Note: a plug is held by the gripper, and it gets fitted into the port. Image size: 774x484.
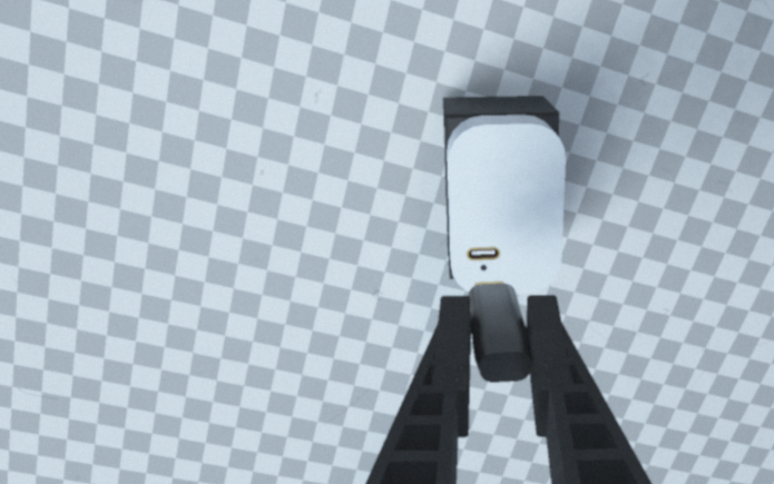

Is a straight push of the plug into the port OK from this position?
Yes. It's lined up and straight, so slide it straight in.

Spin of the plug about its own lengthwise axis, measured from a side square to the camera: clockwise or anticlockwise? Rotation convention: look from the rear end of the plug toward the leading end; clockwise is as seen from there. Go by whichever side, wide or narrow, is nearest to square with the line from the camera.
Clockwise
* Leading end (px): (489, 285)
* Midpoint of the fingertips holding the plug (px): (498, 317)
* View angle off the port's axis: 24°
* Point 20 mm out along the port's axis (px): (489, 283)
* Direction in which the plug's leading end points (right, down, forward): [-0.08, -0.37, 0.93]

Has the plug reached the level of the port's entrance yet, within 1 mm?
No
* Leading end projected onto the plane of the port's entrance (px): (483, 253)
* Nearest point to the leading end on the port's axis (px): (489, 285)
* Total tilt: 0°
